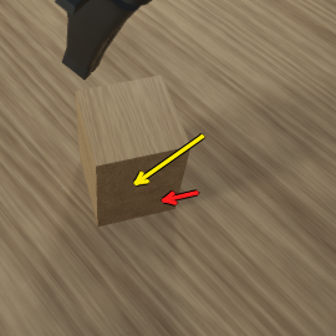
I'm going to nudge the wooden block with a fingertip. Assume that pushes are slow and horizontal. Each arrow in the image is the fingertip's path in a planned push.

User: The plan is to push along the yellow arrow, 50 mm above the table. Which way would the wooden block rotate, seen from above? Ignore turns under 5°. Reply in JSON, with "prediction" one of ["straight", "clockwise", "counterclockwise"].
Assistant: {"prediction": "clockwise"}
